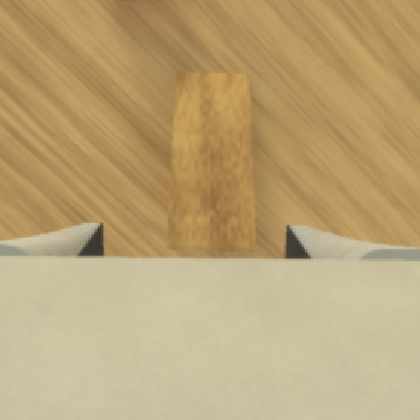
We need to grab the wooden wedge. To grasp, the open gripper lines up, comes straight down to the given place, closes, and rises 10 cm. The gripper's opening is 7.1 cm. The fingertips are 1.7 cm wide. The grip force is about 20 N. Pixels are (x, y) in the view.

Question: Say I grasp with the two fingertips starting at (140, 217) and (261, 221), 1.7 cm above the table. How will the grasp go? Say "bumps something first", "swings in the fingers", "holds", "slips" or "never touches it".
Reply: holds
